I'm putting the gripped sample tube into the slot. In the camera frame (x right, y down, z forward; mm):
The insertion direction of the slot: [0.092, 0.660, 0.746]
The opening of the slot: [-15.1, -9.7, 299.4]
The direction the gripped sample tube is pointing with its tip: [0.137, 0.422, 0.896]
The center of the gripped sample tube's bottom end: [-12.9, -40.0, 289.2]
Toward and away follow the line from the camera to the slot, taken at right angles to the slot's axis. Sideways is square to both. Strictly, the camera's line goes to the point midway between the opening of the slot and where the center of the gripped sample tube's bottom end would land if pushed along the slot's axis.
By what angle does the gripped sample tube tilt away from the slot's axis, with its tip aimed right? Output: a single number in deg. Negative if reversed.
5
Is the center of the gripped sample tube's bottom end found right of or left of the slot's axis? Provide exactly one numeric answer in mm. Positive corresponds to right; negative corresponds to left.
7.1
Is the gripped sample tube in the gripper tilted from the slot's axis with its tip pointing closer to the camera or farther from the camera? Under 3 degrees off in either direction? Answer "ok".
Farther
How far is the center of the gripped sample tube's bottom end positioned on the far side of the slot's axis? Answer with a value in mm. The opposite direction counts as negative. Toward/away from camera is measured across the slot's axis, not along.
15.0
